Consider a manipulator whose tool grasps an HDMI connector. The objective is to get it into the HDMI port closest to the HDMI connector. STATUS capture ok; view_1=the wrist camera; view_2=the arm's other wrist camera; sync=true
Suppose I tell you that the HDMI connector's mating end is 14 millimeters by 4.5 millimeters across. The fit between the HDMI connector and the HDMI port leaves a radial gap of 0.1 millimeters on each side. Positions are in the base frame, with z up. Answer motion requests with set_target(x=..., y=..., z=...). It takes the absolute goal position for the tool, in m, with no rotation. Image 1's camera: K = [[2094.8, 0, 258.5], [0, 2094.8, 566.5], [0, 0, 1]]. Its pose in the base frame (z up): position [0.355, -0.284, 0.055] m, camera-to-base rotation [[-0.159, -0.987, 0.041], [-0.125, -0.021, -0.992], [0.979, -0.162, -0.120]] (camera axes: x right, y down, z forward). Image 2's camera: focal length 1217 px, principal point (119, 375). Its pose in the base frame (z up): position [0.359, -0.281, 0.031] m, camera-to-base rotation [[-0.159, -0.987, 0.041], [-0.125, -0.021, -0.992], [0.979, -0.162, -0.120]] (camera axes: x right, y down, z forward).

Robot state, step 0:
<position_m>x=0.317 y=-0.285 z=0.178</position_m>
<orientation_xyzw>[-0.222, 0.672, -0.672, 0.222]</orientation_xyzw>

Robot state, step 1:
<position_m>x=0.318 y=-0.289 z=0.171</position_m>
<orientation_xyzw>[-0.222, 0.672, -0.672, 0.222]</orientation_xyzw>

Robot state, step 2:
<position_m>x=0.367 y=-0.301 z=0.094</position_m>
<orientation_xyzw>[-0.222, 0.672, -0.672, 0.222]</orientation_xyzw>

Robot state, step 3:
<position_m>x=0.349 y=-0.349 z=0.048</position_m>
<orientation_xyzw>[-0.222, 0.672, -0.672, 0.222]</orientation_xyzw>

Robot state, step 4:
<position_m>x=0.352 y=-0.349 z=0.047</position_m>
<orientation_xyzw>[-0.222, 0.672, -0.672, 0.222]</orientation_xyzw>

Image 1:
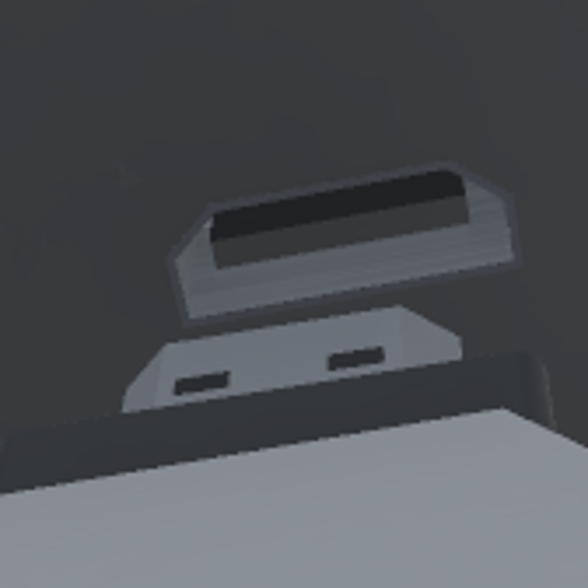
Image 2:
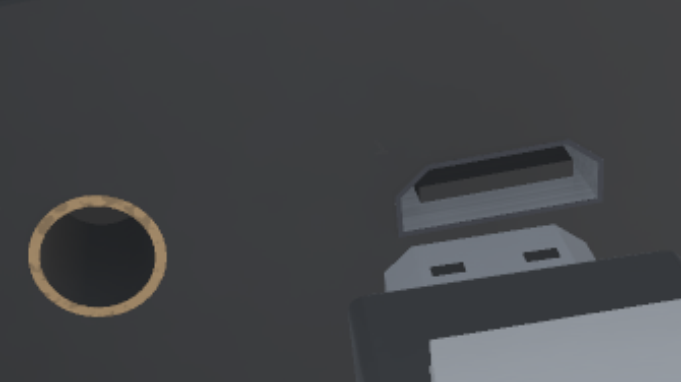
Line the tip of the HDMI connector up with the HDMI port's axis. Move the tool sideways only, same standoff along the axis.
set_target(x=0.354, y=-0.347, z=0.050)
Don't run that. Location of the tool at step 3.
x=0.349 y=-0.349 z=0.048
